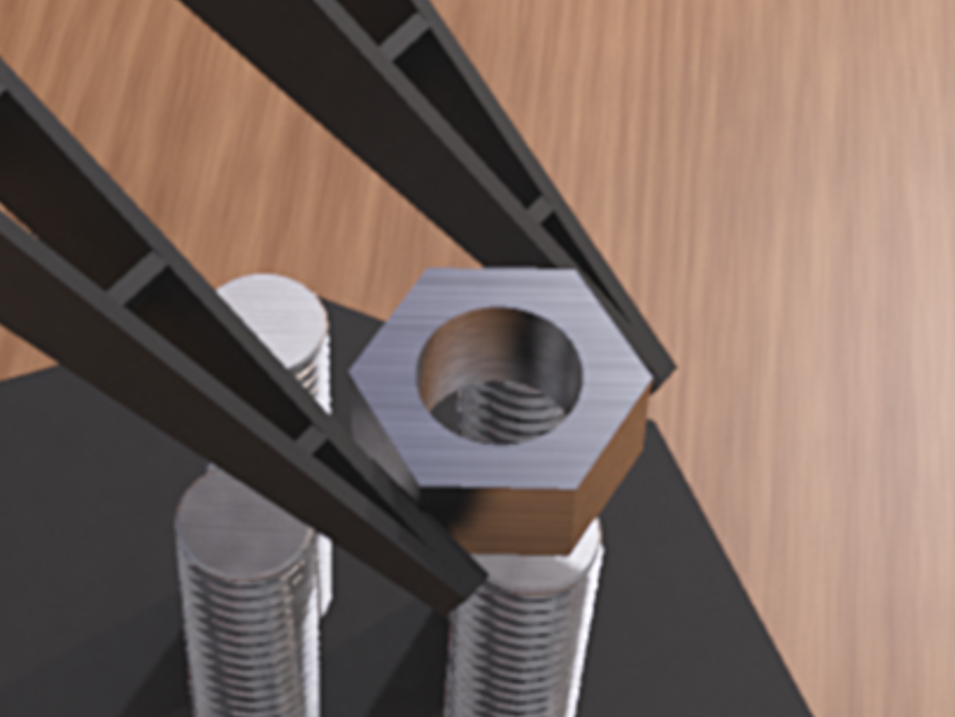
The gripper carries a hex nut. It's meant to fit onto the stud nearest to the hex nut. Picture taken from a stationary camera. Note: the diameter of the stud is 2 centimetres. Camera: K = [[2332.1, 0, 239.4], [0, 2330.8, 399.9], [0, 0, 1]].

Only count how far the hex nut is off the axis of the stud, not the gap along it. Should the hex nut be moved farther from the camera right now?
Yes

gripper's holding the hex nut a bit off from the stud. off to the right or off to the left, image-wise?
to the left

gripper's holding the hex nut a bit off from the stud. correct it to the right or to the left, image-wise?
to the right

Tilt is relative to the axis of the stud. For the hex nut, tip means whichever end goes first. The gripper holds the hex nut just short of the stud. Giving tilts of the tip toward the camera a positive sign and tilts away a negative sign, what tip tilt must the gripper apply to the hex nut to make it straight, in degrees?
+3°

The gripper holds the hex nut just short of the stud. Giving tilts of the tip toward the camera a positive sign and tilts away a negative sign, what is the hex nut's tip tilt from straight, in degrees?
-3°

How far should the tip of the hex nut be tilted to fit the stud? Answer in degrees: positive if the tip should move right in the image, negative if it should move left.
-2°

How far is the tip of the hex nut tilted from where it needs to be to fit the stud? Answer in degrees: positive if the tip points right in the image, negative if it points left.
+2°

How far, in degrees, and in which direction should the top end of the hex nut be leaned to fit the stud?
2° to the right
